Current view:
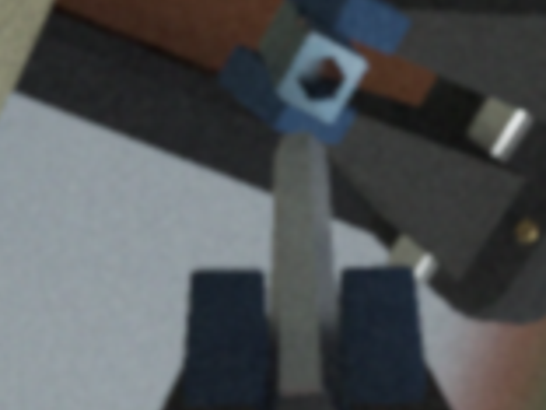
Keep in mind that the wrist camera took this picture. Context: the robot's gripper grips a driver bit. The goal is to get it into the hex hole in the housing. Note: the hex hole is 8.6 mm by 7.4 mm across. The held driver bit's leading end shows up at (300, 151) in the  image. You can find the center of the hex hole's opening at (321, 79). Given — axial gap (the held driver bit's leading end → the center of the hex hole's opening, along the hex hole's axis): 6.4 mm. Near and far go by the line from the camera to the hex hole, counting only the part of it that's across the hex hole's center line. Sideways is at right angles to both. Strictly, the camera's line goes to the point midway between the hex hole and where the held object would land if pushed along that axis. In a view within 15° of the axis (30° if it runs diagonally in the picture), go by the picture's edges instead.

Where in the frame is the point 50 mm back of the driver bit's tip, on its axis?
(302, 293)
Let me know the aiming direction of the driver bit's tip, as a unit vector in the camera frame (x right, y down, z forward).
[0.00, -0.40, 0.91]
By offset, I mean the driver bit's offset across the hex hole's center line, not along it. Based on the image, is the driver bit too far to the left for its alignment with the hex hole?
Yes
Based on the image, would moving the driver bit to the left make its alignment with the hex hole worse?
Yes
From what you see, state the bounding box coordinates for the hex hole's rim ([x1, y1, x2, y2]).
[297, 56, 345, 101]
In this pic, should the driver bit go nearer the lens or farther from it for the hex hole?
Nearer
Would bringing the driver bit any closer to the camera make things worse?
No
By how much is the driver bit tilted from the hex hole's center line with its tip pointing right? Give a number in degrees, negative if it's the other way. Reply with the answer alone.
+7
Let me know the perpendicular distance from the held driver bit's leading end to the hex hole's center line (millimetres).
11 mm
